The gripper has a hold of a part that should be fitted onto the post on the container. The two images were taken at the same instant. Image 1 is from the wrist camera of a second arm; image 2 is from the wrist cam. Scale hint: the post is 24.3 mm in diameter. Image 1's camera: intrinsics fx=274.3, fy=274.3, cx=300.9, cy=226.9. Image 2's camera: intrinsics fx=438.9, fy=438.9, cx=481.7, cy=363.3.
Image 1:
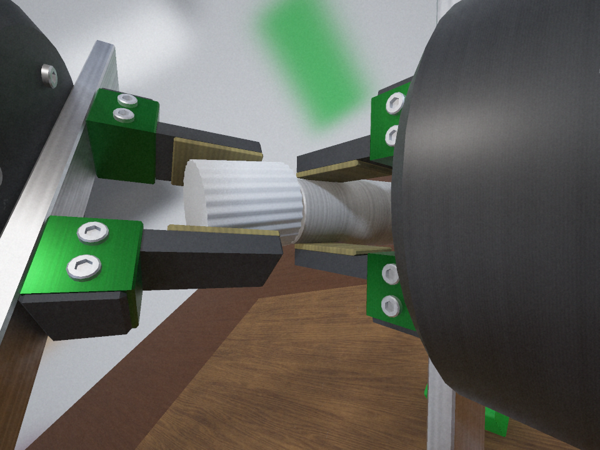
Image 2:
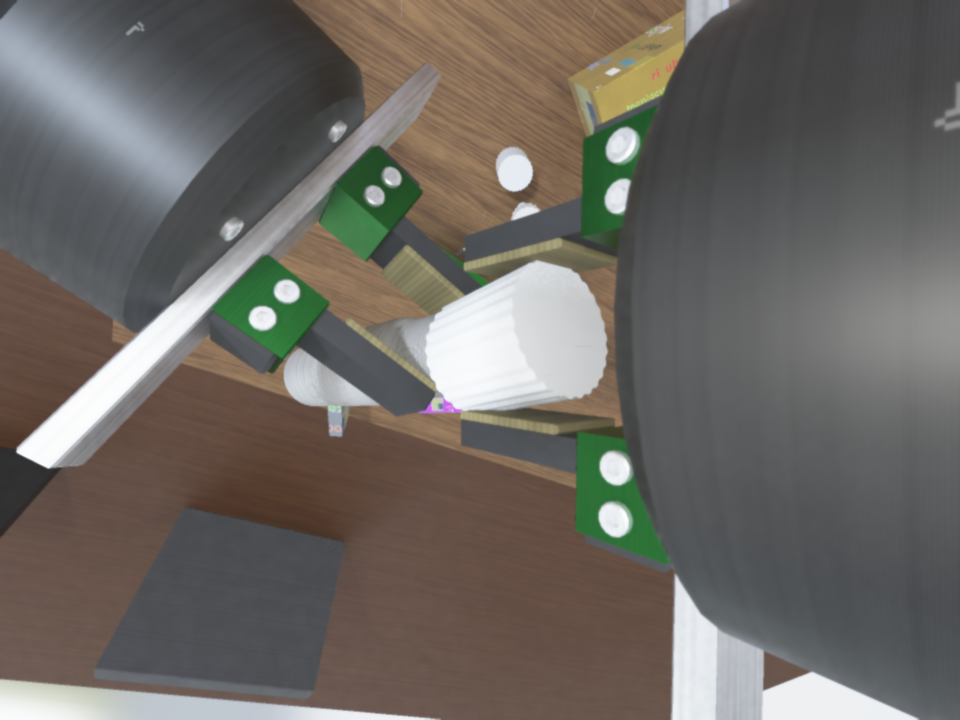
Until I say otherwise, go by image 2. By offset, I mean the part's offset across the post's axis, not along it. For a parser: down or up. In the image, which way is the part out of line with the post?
down
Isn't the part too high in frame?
No
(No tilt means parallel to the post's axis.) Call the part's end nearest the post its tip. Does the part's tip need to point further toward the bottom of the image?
No
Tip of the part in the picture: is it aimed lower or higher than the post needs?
lower
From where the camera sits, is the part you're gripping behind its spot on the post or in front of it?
In front
